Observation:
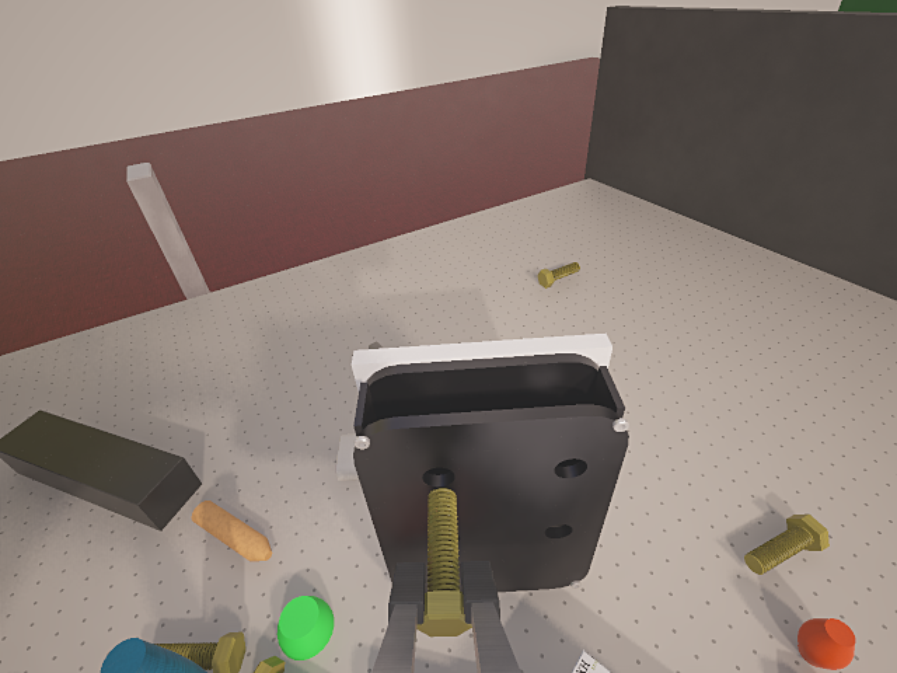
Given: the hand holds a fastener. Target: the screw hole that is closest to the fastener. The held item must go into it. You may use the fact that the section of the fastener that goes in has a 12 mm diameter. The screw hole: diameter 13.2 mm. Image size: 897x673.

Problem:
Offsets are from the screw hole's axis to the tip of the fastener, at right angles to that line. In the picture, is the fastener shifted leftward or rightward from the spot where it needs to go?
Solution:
It's shifted rightward.

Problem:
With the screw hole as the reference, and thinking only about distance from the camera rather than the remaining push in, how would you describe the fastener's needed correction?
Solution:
Closer to the camera
